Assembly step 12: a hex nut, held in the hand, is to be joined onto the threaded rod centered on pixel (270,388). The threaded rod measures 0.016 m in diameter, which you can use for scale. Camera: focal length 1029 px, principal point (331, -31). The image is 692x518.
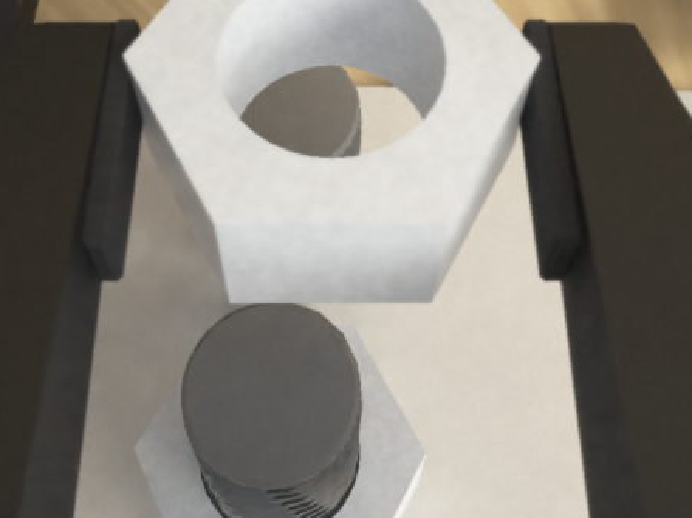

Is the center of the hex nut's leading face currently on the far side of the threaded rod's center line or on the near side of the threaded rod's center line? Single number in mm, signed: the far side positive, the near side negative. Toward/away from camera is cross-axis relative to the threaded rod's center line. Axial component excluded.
13.5
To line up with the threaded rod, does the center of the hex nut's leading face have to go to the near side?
yes
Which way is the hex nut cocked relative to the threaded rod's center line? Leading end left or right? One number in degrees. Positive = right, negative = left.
0
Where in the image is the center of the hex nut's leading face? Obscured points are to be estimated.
(330, 149)
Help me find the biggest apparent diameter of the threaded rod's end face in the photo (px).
177 px
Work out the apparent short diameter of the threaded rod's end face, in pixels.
168 px
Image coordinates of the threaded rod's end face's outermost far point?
(267, 304)
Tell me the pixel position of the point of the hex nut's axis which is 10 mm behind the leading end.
(331, 83)
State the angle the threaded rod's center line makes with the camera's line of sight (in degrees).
17°
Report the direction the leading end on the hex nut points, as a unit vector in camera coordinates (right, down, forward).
[-0.01, 0.63, 0.78]
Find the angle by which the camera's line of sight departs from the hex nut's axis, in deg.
29°
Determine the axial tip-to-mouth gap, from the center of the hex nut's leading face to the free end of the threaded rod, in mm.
16.3 mm
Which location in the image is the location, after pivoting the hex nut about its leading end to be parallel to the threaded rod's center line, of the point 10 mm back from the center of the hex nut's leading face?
(331, 83)
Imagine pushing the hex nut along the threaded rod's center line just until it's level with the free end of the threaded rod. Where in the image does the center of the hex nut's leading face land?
(330, 233)
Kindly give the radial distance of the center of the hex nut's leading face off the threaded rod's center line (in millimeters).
14.9 mm
